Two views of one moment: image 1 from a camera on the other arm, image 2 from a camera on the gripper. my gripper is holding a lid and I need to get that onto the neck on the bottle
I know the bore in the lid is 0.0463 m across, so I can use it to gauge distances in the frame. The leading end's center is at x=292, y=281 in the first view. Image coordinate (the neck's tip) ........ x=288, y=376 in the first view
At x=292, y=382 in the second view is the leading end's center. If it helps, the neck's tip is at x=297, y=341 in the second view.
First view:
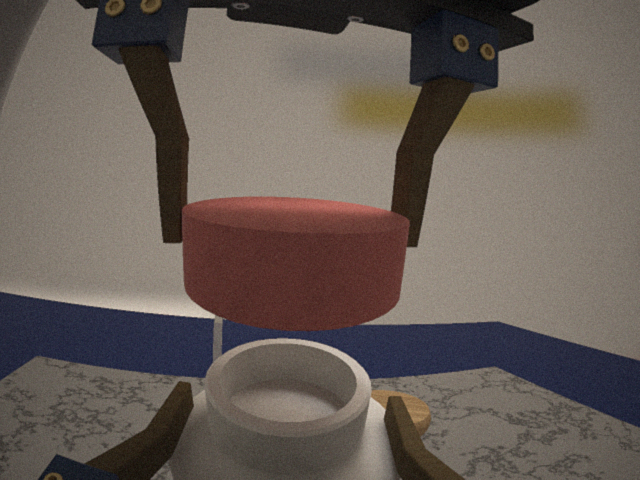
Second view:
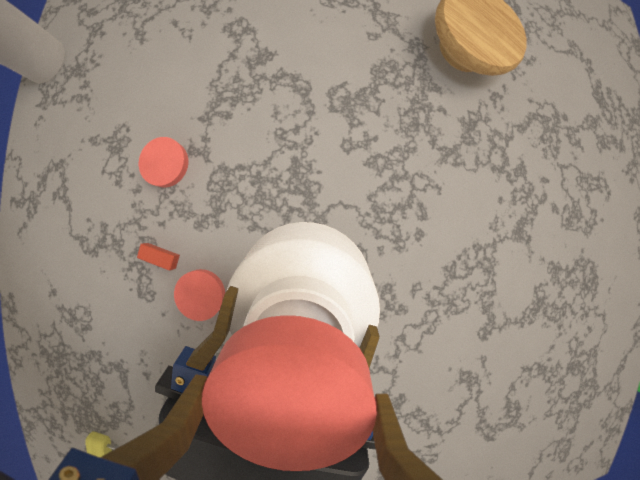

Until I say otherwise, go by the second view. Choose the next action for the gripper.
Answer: It's lined up and straight, so slide it straight on.
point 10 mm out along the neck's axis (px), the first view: x=289, y=345
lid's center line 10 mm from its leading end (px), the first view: x=294, y=240
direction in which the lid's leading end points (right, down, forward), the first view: [-0.07, 0.97, 0.22]
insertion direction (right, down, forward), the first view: [-0.07, 0.97, 0.22]
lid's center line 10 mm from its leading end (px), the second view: x=289, y=402
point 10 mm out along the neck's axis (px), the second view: x=295, y=354
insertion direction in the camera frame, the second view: [0.01, -0.25, 0.97]
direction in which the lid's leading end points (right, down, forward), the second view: [0.01, -0.25, 0.97]
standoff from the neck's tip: 27.3 mm
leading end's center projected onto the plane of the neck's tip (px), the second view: x=297, y=341
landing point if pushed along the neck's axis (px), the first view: x=288, y=376
